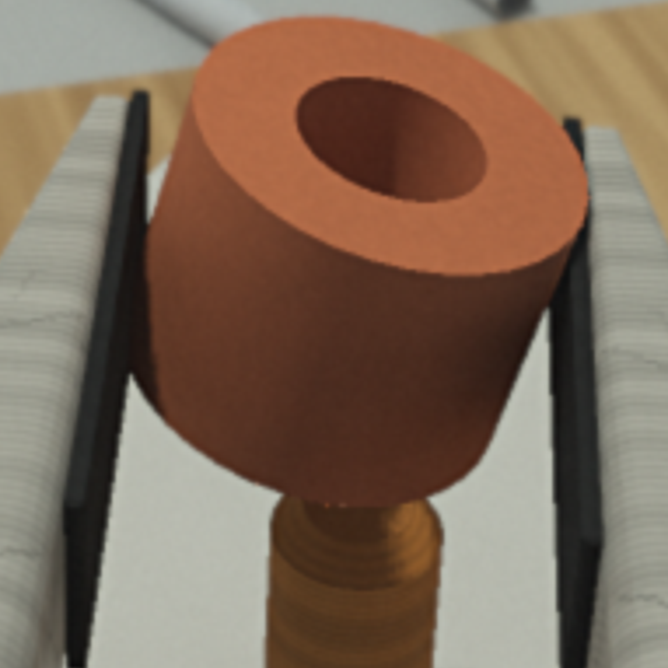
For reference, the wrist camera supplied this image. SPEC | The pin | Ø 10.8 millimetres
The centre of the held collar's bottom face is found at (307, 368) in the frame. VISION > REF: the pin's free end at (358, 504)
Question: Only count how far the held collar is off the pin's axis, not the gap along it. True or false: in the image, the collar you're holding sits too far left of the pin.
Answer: True
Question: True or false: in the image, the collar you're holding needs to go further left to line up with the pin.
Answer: False
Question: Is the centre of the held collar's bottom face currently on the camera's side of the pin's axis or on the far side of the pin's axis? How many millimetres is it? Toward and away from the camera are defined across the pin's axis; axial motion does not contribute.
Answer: Camera's side, 1.1 mm
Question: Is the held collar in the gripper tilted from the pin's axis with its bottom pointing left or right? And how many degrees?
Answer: Left, 13°
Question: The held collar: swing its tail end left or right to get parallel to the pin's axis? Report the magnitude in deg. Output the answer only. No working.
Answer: Left, 13°
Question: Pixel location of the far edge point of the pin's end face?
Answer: (359, 467)
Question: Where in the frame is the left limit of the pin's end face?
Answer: (303, 500)
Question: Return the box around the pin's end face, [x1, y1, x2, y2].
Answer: [303, 467, 413, 542]
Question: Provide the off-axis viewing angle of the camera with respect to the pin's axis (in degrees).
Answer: 48°
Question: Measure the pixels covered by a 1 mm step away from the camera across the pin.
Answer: 11.1
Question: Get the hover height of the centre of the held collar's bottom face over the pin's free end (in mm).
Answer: 11.2 mm
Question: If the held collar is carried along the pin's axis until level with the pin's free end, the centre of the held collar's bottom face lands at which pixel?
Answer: (300, 512)
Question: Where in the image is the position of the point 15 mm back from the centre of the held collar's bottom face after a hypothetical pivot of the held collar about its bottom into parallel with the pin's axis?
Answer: (318, 161)
